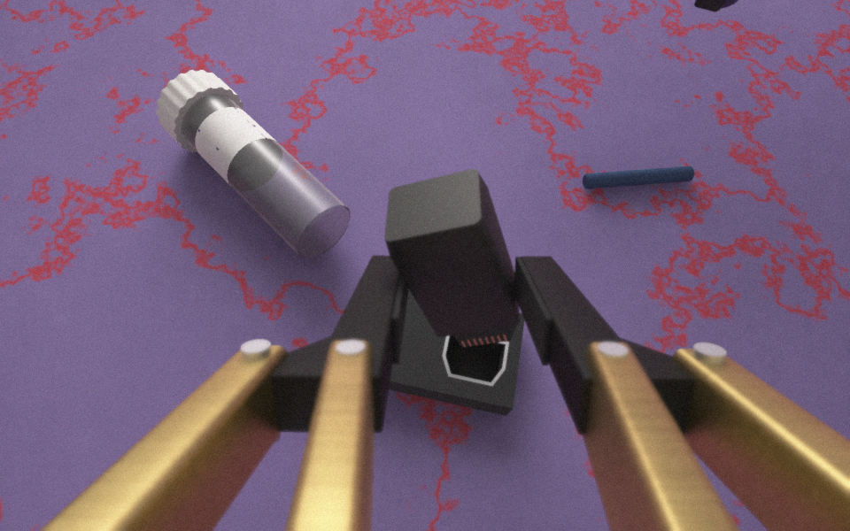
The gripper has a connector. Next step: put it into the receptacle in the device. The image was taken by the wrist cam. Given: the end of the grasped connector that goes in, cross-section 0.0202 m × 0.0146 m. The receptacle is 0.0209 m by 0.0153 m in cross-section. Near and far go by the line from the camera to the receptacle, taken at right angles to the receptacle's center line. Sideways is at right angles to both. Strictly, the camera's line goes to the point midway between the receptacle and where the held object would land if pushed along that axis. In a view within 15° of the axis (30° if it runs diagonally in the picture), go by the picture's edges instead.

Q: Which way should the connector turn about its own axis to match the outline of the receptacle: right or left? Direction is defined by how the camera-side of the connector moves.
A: Left
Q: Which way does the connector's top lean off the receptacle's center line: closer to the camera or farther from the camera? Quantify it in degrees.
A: Farther, 3 degrees
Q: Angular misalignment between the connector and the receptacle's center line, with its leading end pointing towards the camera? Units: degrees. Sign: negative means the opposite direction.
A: 3
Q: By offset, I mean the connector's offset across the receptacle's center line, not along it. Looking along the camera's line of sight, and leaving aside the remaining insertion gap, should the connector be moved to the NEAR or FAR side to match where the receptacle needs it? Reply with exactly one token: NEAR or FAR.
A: FAR
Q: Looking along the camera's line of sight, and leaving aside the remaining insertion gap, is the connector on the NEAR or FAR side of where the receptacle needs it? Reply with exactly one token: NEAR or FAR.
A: NEAR
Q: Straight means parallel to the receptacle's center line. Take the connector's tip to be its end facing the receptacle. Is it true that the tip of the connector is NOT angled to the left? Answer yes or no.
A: yes
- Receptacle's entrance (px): [474, 357]
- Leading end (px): [484, 323]
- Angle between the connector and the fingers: 60 degrees
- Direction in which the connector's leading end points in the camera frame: [0.32, 0.60, 0.73]
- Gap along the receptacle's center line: 38.3 mm
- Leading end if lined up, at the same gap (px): [490, 320]
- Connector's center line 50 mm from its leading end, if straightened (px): [518, 238]
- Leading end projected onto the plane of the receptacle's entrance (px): [469, 360]
